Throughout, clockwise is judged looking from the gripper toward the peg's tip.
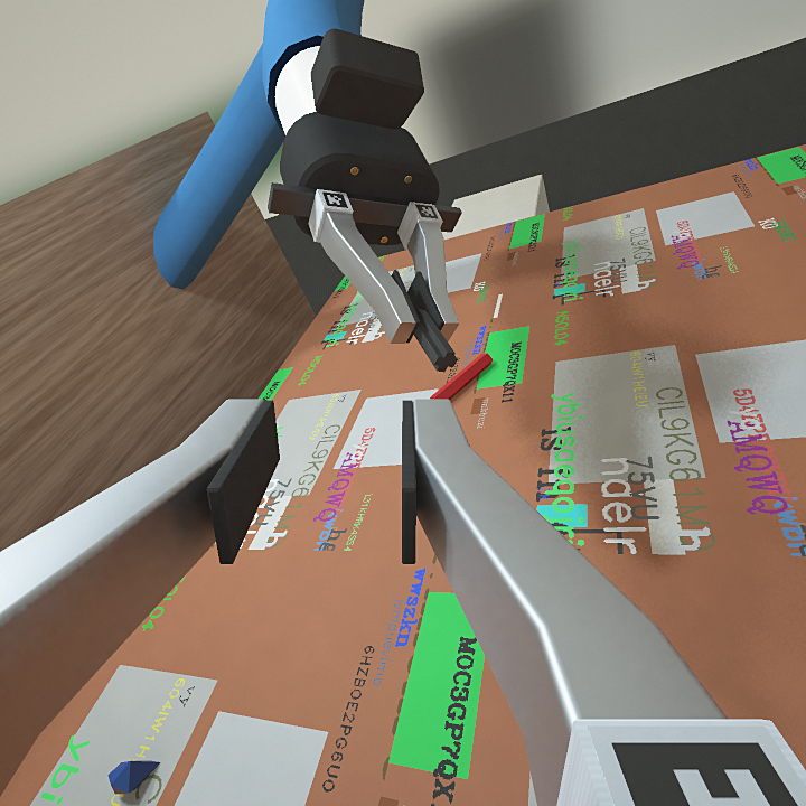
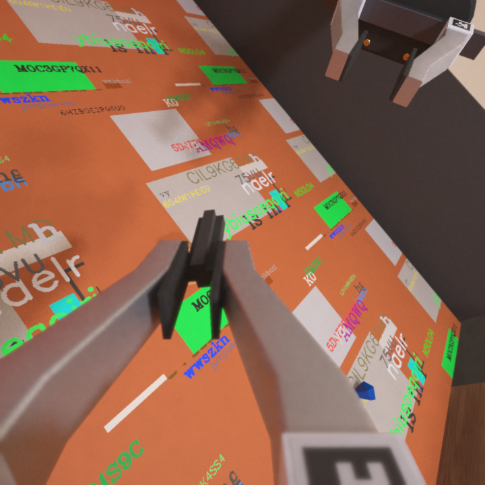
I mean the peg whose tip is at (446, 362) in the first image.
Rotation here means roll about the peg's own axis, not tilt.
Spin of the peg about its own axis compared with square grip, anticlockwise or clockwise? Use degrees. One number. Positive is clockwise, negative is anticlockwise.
-9
